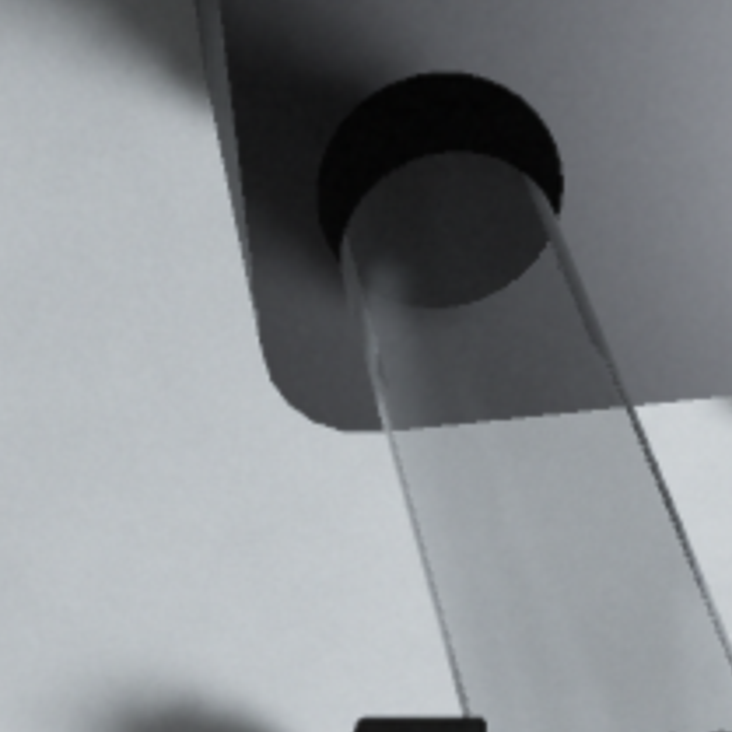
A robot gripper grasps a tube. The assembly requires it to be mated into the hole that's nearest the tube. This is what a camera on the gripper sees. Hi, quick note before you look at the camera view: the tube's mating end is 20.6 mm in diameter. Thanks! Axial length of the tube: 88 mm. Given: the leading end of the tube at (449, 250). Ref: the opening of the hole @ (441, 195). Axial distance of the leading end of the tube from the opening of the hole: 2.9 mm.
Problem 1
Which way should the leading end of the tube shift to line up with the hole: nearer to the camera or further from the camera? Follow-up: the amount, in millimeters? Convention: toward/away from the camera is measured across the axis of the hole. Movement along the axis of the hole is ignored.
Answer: nearer, 3.7 mm
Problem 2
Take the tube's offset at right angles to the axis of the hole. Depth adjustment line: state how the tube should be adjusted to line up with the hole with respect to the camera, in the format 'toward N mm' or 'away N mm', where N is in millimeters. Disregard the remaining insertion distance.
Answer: toward 3.7 mm
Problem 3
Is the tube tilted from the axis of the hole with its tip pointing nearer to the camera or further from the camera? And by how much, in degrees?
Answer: nearer, 3°
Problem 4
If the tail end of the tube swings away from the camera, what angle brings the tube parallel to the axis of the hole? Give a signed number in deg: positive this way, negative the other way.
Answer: -3
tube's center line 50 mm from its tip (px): (573, 612)
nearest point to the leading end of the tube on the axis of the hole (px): (447, 211)
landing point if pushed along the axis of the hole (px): (444, 234)
